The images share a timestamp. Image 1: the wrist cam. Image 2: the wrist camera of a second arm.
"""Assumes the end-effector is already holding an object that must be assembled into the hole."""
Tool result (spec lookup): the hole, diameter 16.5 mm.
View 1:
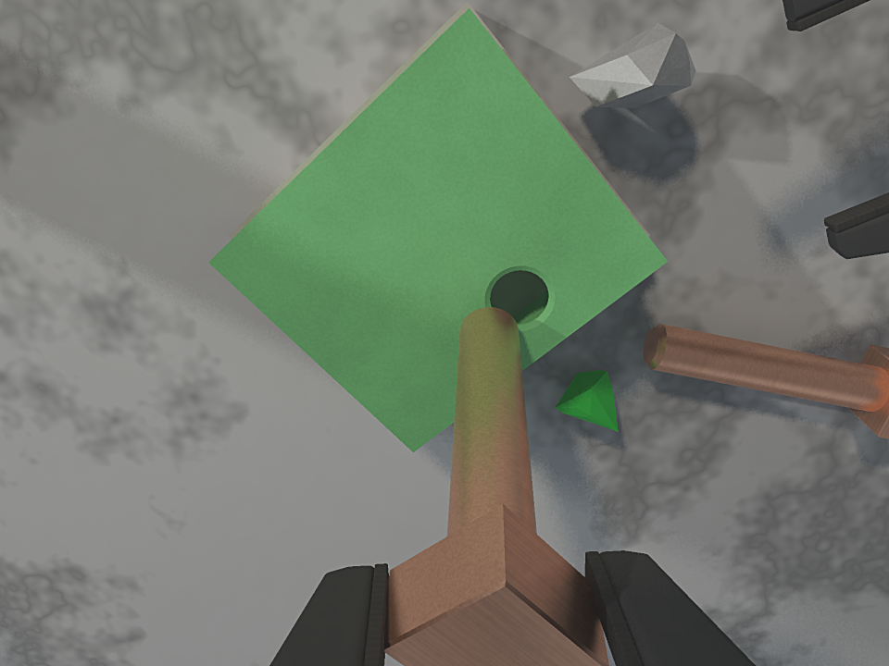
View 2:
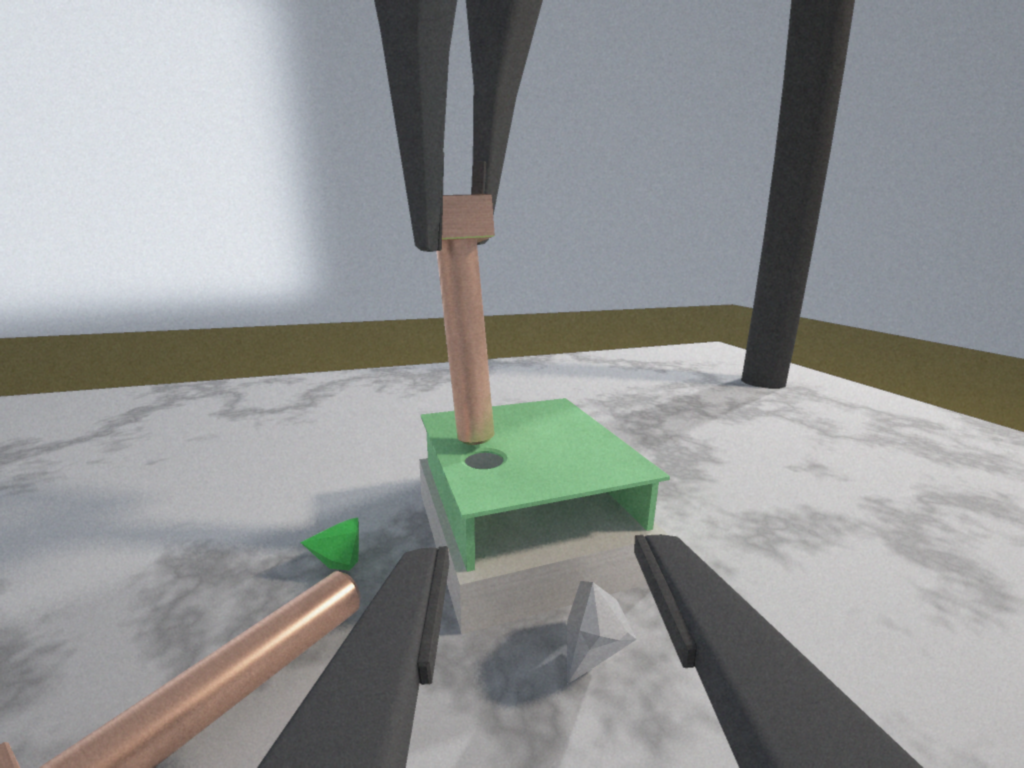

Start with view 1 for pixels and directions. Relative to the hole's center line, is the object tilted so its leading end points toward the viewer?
yes
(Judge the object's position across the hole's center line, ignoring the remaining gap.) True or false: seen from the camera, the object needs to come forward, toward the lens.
True
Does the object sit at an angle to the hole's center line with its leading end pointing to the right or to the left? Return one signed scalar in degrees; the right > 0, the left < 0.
4
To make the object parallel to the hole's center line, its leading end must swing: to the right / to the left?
left
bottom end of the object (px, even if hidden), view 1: [489, 329]
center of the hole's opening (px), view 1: [519, 299]
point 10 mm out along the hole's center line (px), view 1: [523, 313]
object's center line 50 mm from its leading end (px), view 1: [490, 447]
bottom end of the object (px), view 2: [476, 439]
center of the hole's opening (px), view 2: [483, 458]
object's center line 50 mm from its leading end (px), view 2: [464, 325]
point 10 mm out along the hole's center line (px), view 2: [483, 436]
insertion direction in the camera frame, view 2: [-0.01, 0.95, 0.31]
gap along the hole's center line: 3.2 mm
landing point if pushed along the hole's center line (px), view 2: [476, 446]
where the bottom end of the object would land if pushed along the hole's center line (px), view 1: [488, 324]
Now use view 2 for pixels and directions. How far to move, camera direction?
11.1 mm toward the camera.
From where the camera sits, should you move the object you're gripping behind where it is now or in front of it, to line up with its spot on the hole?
In front
